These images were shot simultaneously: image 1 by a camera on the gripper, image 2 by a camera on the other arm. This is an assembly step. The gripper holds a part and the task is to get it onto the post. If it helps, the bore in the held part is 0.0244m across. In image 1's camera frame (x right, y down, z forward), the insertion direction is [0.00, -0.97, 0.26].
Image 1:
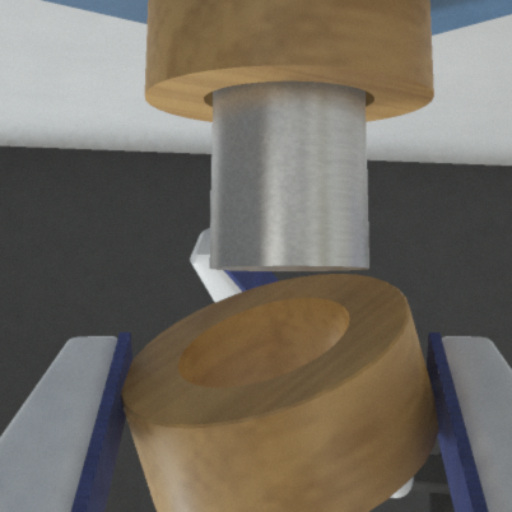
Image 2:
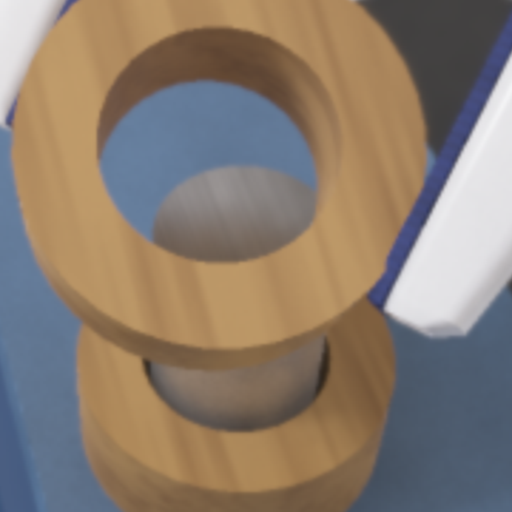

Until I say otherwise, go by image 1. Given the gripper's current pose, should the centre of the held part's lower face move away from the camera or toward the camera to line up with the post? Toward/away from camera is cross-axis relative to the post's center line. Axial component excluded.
toward
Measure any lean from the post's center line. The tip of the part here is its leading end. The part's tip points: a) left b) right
a
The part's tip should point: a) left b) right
b
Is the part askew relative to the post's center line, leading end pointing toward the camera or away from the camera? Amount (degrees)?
toward, 22°
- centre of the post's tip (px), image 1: (289, 268)
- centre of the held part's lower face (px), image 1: (263, 339)
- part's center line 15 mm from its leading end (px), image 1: (293, 437)
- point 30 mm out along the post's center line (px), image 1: (290, 509)
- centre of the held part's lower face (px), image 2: (207, 186)
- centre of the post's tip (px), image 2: (246, 234)
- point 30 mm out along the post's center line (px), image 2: (264, 37)
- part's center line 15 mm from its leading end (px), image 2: (218, 146)
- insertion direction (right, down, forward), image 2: [0.01, 0.63, 0.77]
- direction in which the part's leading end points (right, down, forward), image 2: [-0.02, 0.21, 0.98]
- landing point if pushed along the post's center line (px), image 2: (204, 240)
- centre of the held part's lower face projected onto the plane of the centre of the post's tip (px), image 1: (263, 269)
